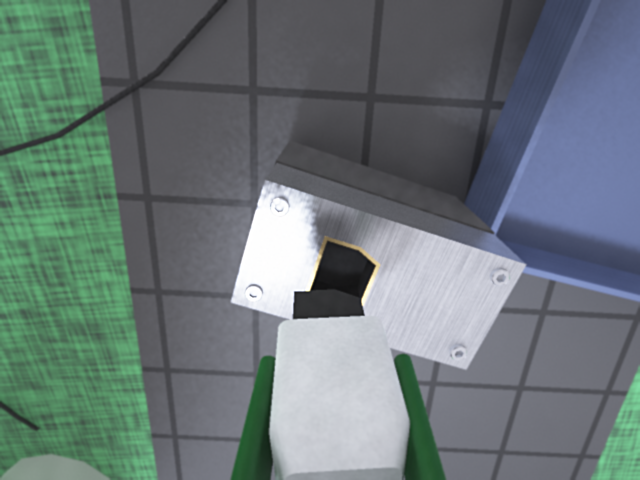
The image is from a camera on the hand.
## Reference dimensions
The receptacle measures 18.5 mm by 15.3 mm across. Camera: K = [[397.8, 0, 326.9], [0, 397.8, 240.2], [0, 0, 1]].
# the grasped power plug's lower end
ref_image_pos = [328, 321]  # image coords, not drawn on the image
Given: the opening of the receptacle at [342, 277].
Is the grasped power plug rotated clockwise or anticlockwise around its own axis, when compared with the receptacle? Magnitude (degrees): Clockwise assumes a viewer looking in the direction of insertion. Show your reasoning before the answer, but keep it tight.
Across its tip, its midline runs from [296, 323] to [360, 320]
Matched to the receptacle, that would run from [297, 314] to [358, 328]
So it's rolled about 20° anticlockwise
So: anticlockwise, 20°

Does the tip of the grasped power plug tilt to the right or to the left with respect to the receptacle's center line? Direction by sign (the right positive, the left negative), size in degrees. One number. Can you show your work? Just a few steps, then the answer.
Tip at [328, 321]
30 mm back along its center line: [338, 441]
If it were straight, that would be at [327, 427]
The difference has a component of 10.3 px to the right
At about 6.26 px/mm, that's 10.3 / 6.26 = 1.6 mm
Its rear end leans asin(1.6 / 30) = 3° that way, so its tip points to the left
So: -3

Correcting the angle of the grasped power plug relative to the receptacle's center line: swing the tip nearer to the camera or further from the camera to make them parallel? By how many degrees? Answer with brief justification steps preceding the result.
If it were straight, the grasped power plug would be seen about 33° from end-on
It's seen about 39° from end-on
Its rear end leans 39 - 33 = 6° further from the camera, so its tip points nearer to the camera
So: further, 6°
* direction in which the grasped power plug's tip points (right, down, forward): [-0.05, -0.46, 0.89]
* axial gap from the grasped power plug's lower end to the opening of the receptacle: 22.2 mm
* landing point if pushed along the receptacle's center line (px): [328, 277]
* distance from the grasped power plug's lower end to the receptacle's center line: 3.9 mm
